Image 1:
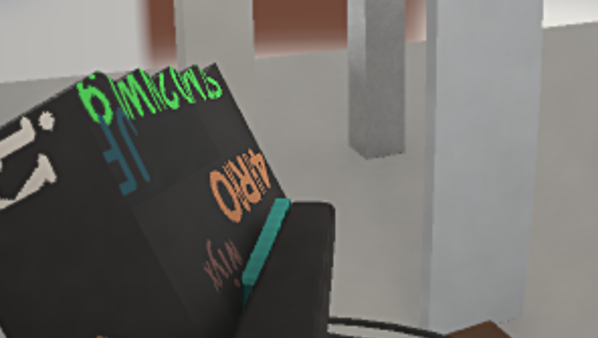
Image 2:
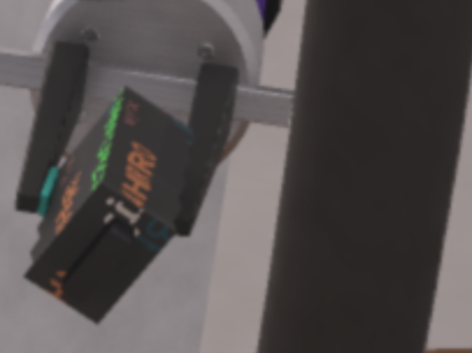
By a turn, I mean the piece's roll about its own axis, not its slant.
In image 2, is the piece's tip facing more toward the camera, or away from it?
toward
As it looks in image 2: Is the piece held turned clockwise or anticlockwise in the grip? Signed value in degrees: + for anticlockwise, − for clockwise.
-28.2
